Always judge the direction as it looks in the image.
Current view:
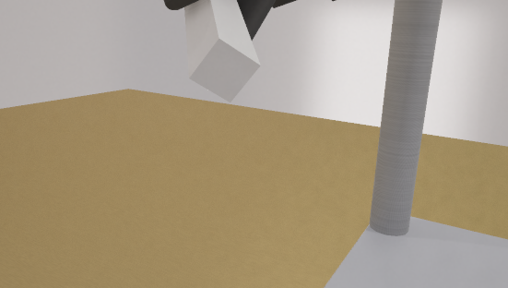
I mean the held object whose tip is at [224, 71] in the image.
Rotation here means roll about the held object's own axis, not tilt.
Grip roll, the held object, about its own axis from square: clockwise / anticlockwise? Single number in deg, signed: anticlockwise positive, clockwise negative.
11.5

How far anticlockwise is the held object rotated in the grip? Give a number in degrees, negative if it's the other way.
11.5
